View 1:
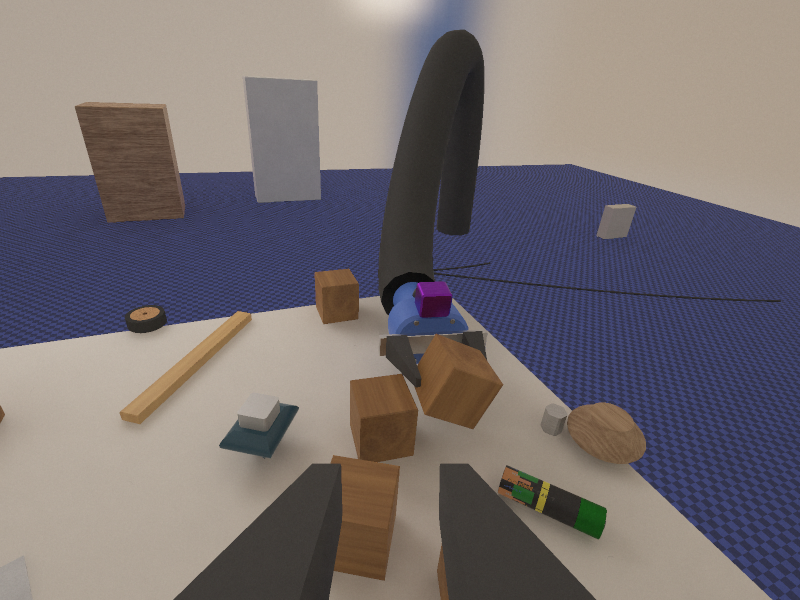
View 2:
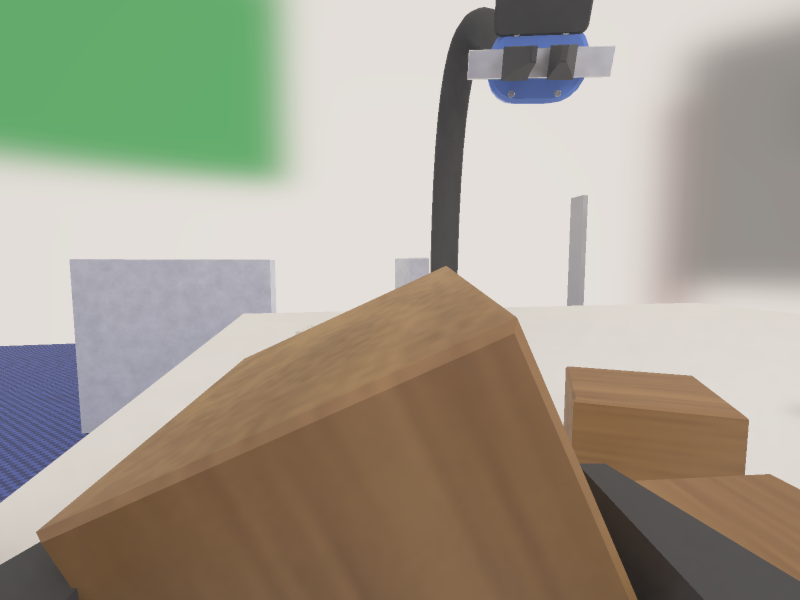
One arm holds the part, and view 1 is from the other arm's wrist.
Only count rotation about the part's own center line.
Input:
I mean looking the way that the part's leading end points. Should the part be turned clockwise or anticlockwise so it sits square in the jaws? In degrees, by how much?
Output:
24.9° clockwise
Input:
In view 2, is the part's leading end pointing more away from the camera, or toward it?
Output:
Away
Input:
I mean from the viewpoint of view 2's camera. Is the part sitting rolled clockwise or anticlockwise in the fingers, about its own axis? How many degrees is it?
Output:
24.9° anticlockwise
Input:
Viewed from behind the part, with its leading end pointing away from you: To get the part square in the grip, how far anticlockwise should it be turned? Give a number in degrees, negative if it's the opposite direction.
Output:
-24.9
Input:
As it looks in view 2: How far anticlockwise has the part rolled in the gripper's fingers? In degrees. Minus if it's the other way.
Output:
+24.9
